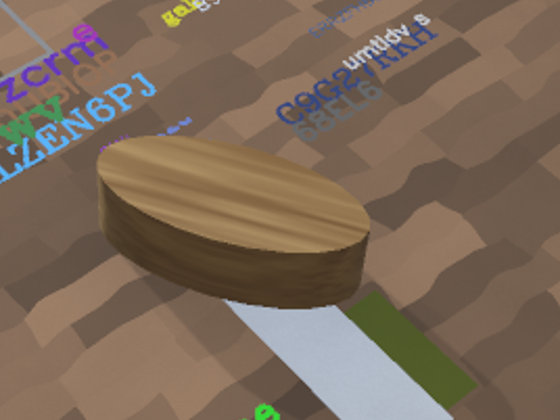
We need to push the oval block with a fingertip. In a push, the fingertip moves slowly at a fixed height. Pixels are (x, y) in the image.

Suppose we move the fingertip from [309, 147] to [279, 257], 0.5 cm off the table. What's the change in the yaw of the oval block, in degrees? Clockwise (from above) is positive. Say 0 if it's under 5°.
34
